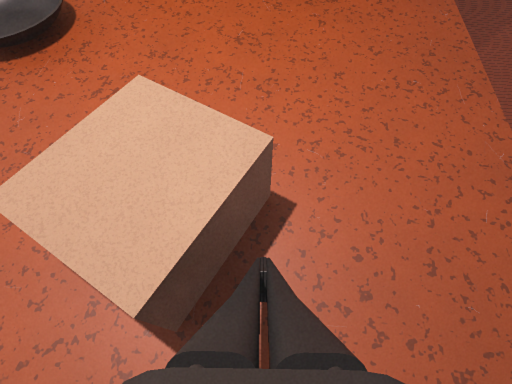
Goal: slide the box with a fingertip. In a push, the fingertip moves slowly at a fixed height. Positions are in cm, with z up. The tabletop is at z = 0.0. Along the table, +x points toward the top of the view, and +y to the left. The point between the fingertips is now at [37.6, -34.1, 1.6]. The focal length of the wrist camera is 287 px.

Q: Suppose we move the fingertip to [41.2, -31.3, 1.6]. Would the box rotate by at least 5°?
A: Yes.

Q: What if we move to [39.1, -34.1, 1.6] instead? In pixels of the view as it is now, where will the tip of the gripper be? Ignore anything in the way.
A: [263, 247]
